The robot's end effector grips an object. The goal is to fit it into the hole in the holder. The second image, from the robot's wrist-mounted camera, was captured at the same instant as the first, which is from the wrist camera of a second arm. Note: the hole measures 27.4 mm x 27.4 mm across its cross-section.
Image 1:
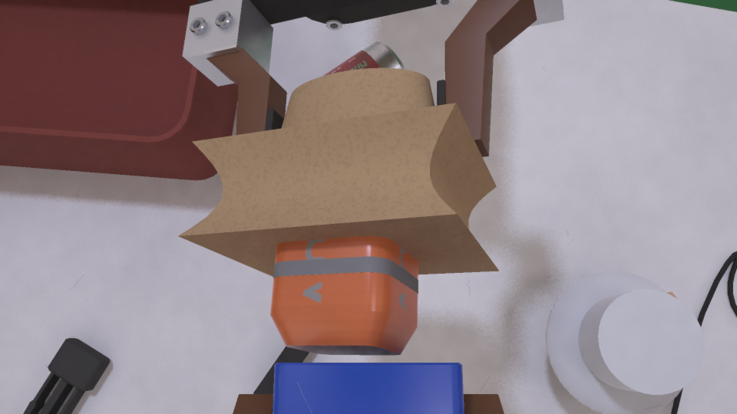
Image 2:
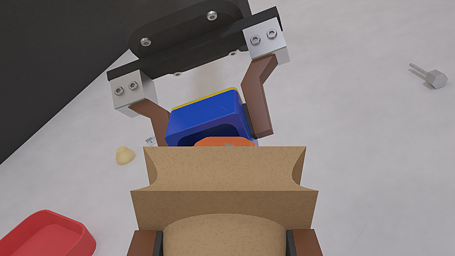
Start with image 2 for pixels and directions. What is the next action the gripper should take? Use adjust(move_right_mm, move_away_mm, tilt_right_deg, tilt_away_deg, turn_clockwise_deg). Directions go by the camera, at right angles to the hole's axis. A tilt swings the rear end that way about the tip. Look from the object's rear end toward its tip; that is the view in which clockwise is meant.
adjust(-4.4, 2.0, 1, -5, -21)
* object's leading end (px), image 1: (344, 350)
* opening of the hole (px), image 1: (368, 362)
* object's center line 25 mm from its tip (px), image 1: (350, 234)
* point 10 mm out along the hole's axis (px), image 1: (368, 313)
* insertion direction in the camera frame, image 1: [0.00, 0.97, -0.26]
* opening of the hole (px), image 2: (214, 154)
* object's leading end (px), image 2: (225, 154)
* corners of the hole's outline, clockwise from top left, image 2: (173, 140), (232, 120), (254, 168), (198, 185)
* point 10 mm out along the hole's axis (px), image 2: (214, 169)
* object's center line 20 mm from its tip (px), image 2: (224, 188)
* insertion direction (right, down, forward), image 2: [-0.01, -0.54, 0.84]
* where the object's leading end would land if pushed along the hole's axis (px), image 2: (224, 151)
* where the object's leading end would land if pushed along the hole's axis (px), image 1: (344, 362)
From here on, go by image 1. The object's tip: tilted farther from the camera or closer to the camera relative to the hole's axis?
closer
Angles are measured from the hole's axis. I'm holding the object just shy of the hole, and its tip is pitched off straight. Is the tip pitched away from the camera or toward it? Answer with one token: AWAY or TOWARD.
TOWARD
